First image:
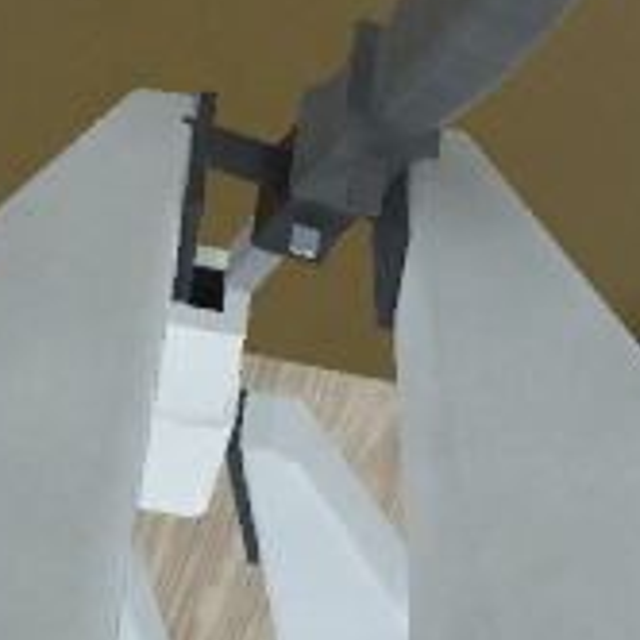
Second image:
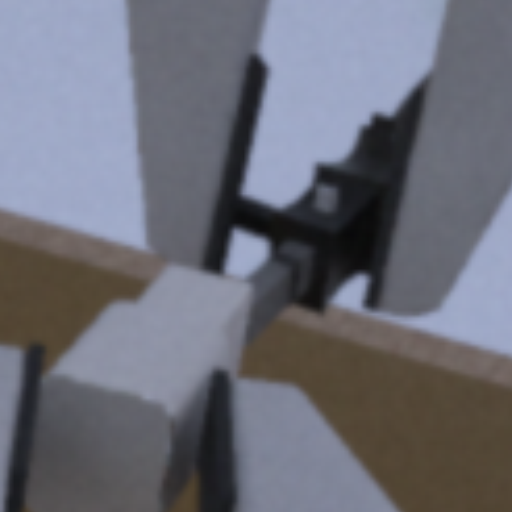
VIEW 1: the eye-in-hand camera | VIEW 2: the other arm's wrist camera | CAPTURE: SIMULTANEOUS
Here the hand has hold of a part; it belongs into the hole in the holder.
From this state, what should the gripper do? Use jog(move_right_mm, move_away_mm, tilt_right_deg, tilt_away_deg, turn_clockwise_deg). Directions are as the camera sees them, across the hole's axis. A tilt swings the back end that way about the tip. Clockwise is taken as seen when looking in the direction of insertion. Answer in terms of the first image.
jog(-2.5, -0.7, -13, 9, 0)
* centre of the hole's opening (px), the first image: [207, 288]
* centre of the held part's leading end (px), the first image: [239, 270]
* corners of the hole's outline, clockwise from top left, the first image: [192, 264], [227, 270], [222, 312], [186, 306]
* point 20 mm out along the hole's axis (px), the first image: [244, 150]
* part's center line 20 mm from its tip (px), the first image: [323, 173]
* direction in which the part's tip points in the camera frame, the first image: [-0.39, 0.43, 0.81]
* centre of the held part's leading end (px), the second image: [235, 322]
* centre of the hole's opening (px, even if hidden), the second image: [201, 323]
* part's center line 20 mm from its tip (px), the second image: [328, 235]
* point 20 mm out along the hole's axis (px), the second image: [254, 254]
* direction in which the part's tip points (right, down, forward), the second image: [-0.50, 0.48, -0.72]
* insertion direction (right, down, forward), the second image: [-0.28, 0.40, -0.87]
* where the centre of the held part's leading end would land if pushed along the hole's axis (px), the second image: [227, 333]
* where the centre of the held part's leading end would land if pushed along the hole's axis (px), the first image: [234, 289]
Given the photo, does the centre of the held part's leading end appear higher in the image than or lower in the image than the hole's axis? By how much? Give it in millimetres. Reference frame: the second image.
1 mm lower
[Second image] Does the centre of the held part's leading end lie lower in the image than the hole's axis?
yes
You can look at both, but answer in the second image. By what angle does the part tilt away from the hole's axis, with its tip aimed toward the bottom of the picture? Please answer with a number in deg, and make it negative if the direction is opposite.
+8
